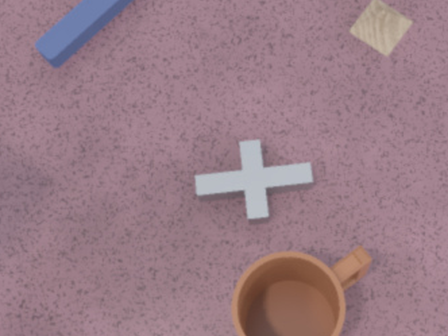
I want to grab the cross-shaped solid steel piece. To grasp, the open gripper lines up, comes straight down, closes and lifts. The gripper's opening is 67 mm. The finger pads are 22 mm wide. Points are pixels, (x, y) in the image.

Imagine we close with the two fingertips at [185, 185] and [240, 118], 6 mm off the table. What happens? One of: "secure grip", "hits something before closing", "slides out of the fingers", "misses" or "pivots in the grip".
slides out of the fingers
